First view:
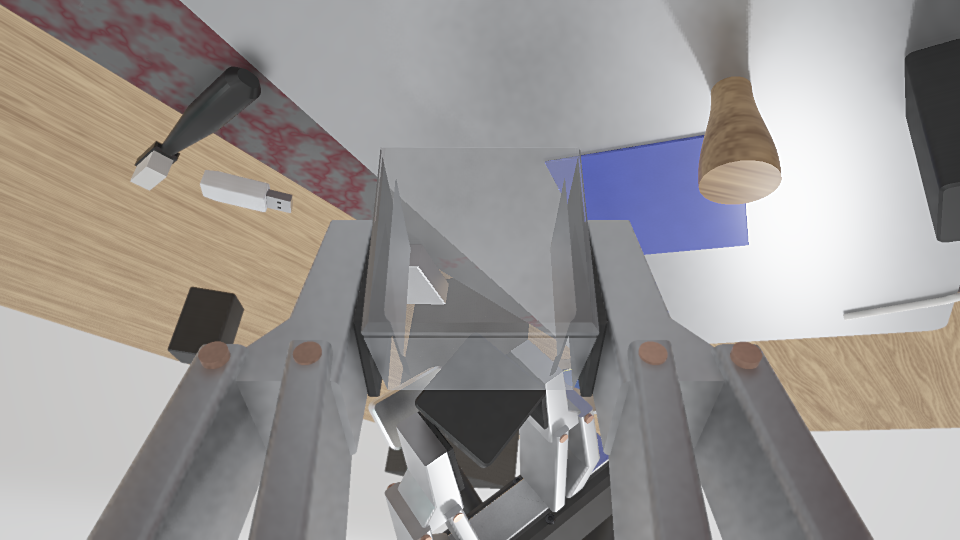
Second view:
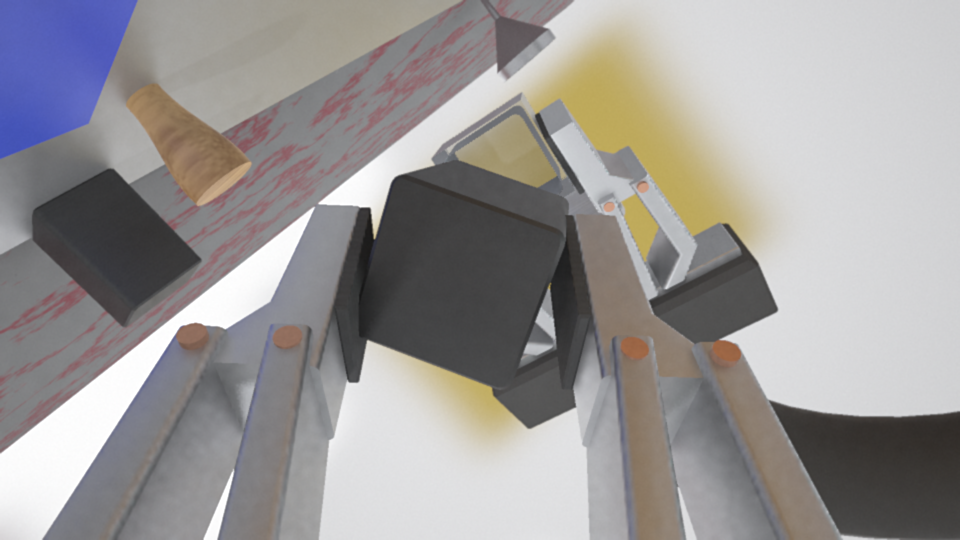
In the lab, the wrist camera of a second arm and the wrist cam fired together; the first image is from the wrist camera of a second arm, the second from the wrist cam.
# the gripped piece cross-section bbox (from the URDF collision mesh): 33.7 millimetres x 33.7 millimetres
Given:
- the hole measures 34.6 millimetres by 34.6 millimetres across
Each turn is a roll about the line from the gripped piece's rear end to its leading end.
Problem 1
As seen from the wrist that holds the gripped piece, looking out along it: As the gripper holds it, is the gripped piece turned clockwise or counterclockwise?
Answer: clockwise
